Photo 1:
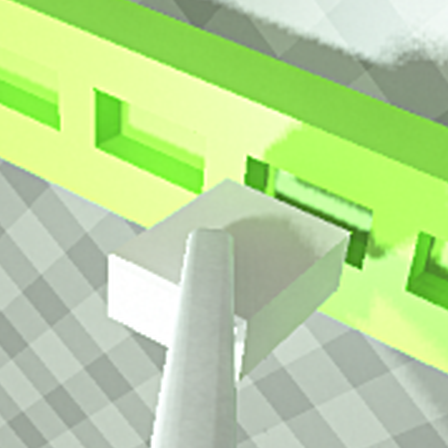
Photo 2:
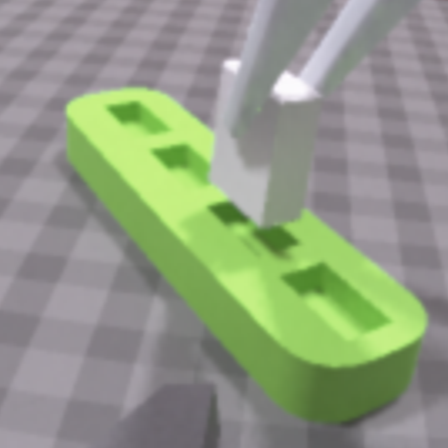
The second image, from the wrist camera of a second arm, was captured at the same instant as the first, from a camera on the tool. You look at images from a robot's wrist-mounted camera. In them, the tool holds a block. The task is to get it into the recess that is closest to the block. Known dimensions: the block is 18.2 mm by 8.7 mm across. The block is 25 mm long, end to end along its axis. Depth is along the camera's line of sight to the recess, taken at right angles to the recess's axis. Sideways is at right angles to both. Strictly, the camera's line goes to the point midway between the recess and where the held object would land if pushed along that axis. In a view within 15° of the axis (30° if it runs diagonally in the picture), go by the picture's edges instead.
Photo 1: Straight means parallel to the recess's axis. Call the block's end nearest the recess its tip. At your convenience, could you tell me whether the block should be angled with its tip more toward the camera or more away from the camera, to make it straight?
Toward
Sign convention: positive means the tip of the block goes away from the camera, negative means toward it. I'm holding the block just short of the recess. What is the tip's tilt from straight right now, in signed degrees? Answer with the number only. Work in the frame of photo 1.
3
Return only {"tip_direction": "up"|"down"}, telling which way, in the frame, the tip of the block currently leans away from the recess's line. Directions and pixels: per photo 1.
{"tip_direction": "down"}
